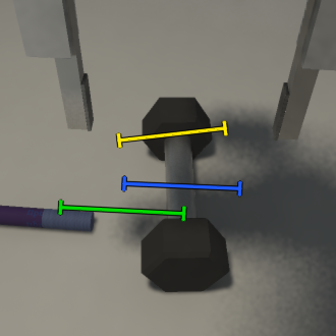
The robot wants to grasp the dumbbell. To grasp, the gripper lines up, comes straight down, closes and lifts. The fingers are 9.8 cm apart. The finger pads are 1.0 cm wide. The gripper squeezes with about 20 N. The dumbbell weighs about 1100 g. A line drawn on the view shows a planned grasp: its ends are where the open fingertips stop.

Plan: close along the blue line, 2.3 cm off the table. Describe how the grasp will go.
It's held firmly, and lifts cleanly.
